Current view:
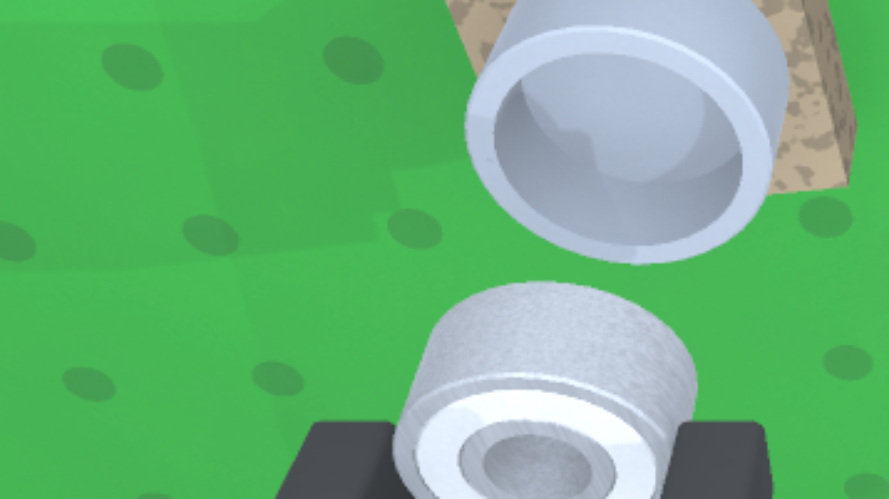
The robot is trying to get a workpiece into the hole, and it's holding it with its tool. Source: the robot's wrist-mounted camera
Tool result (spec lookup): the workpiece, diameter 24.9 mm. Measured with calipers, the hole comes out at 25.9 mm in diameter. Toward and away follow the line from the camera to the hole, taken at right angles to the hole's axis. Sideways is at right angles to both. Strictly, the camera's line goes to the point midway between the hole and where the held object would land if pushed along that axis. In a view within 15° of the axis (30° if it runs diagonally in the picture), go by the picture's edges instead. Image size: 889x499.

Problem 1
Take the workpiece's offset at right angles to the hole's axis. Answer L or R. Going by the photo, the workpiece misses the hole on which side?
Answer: R
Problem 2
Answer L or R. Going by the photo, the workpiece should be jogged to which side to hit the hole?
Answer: L
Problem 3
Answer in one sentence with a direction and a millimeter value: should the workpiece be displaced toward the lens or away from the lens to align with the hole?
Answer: It should be displaced 6 mm toward the lens.
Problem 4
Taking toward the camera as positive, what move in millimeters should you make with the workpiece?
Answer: 6 mm
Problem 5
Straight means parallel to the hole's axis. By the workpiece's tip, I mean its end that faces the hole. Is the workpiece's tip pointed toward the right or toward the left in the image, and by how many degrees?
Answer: Toward the left, 2°
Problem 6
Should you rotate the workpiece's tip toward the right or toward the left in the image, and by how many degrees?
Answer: Toward the right, 2°
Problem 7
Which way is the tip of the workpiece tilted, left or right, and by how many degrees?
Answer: Left, 2 degrees
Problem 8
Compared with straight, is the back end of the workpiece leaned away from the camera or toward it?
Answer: Away from the camera
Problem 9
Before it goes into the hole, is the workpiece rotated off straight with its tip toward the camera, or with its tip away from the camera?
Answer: It's rotated with its tip toward the camera.
